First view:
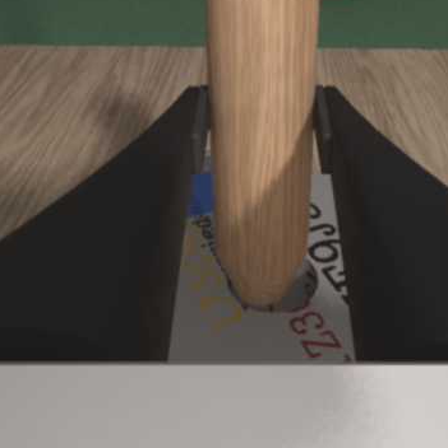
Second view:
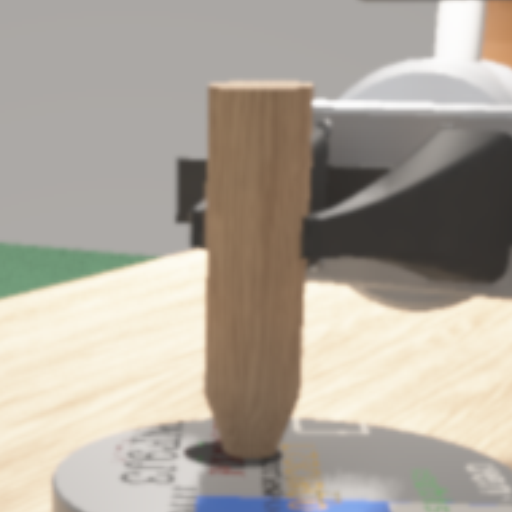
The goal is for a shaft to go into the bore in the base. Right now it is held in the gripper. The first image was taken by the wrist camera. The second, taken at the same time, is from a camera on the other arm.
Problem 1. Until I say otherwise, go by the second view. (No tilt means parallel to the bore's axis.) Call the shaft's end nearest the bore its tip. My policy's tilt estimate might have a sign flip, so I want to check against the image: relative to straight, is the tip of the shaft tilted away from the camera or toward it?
The tip is tilted away from the camera.
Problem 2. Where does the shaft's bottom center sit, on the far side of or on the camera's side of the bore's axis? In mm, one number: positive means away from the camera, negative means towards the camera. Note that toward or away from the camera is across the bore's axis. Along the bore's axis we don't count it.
2.5
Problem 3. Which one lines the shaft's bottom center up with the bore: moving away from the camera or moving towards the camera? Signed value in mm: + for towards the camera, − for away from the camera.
2.5
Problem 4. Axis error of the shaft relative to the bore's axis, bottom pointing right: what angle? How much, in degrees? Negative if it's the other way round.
0.8
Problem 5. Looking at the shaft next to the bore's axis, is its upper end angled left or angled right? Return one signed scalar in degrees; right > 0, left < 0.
-0.8
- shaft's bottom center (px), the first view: [261, 288]
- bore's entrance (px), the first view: [272, 278]
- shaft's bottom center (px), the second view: [250, 450]
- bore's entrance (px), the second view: [232, 453]
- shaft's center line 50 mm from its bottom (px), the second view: [256, 233]
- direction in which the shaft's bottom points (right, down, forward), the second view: [0.01, 0.92, 0.38]
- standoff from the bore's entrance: 0.3 mm
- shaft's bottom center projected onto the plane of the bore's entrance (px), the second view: [250, 451]
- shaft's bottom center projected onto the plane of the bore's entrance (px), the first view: [261, 289]
